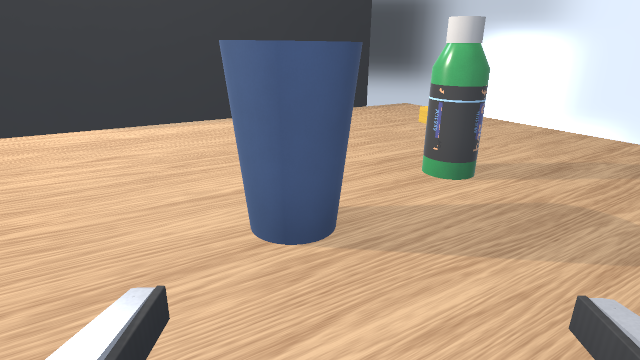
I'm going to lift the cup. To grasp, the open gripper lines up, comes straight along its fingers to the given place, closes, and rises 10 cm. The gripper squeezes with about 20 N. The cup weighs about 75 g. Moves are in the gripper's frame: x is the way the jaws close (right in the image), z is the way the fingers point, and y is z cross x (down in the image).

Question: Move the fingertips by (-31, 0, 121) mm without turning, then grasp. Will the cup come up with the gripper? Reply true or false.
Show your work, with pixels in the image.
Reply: Open fingertips: (199, 154) and (373, 157)
Their height above the table: 53 mm
Way in: clear.
The fingers overlap it by 3 mm from their tips.
They only catch its edge, so the first finger pushes it aside.
Answer: false
